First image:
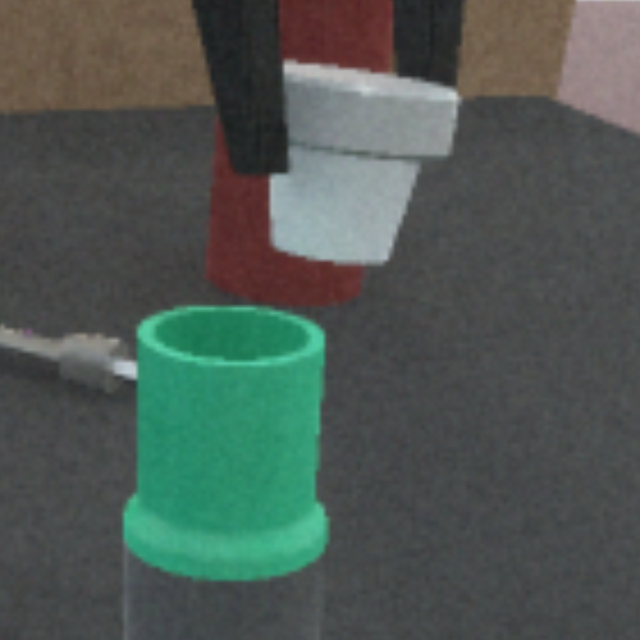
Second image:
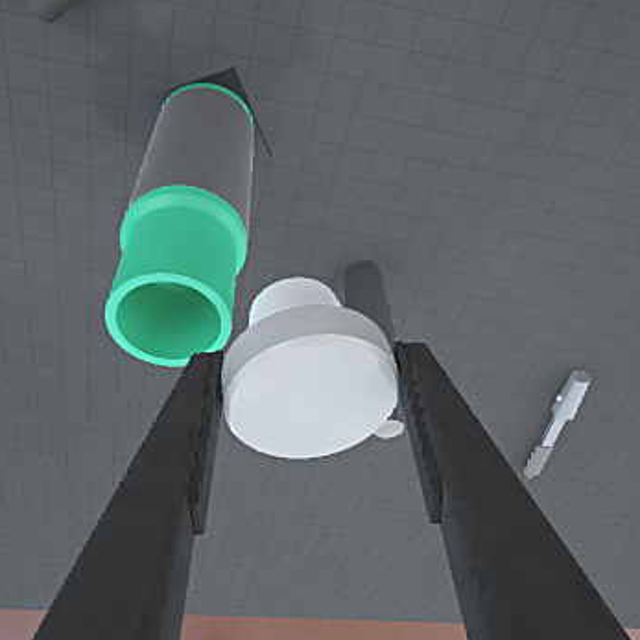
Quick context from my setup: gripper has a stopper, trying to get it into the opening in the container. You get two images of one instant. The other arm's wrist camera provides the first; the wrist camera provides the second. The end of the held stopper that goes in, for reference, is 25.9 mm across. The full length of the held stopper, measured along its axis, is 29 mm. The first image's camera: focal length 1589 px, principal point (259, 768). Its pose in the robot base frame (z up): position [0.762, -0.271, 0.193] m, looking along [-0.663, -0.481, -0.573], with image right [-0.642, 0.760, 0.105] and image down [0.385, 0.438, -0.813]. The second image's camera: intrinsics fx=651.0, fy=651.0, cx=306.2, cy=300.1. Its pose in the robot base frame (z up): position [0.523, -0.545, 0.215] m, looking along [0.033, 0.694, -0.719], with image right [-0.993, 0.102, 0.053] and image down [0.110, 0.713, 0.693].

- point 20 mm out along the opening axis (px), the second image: (157, 381)
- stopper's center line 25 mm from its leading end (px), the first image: (351, 100)
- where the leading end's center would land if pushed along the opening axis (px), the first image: (327, 288)
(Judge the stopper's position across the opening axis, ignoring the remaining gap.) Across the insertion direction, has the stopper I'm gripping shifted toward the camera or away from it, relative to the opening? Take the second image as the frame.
It has shifted toward the camera.
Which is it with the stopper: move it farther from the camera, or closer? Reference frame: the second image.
Move it farther from the camera, 12.5 mm.
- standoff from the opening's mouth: 6.8 mm
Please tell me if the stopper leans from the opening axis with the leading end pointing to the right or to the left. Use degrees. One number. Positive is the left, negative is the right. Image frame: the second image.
+7.1
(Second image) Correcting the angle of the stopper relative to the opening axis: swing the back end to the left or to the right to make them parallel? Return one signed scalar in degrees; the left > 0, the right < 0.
+7.1
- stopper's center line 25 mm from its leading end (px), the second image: (311, 390)
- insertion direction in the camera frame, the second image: [-0.03, -0.64, 0.77]
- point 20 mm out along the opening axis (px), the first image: (235, 209)
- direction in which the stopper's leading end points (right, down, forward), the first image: [-0.12, 0.88, 0.46]
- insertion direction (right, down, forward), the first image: [-0.04, 0.84, 0.55]
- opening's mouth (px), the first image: (231, 334)
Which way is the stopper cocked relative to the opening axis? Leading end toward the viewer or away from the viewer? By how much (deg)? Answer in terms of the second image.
away, 1.7°
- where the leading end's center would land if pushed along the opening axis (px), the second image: (293, 294)
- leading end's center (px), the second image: (294, 313)
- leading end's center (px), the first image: (330, 250)
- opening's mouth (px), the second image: (168, 322)
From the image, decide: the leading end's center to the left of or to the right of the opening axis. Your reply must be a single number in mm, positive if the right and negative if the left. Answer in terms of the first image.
+16.1
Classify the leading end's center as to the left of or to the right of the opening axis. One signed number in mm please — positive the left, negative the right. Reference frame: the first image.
-16.1
